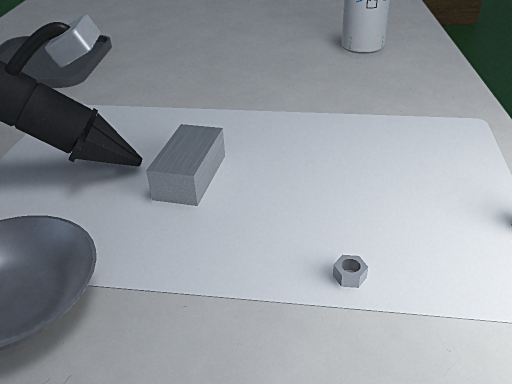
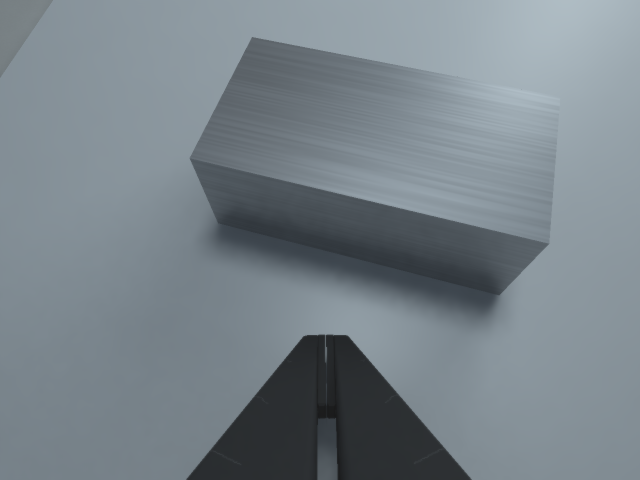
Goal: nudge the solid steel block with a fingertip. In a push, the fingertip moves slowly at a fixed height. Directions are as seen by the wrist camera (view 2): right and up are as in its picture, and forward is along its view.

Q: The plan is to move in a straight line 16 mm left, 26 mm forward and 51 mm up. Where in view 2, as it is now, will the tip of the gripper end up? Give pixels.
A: [279, 178]

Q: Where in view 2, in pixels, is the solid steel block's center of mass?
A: [374, 165]

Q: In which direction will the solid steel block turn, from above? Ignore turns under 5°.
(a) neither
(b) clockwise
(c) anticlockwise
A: b

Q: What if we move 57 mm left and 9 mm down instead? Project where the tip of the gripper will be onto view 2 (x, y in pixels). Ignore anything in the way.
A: [130, 371]
